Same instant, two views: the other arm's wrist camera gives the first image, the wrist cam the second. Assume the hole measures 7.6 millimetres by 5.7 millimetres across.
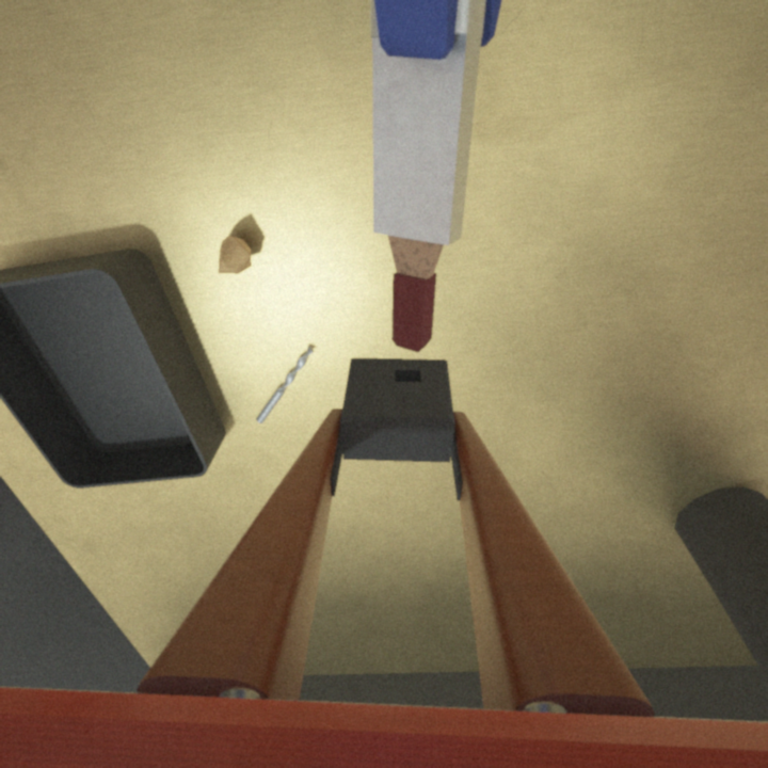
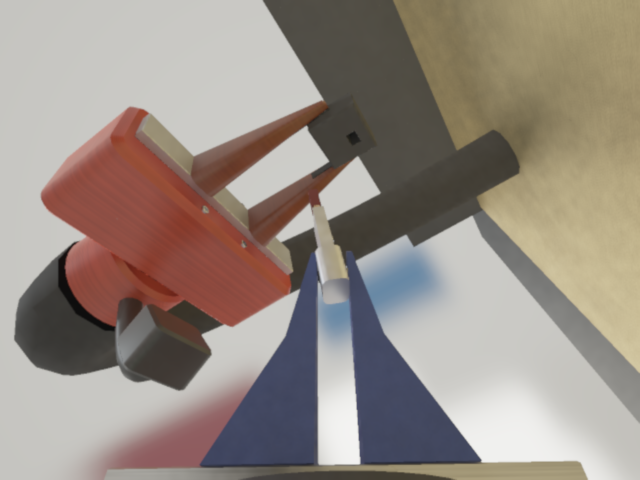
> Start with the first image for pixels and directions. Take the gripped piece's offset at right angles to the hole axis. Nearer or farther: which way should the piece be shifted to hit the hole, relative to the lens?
Farther
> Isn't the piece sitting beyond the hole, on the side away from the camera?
No
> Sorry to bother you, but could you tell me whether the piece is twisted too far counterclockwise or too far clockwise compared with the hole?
Clockwise
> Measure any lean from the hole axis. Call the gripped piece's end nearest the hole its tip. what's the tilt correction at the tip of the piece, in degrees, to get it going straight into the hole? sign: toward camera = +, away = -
-5°
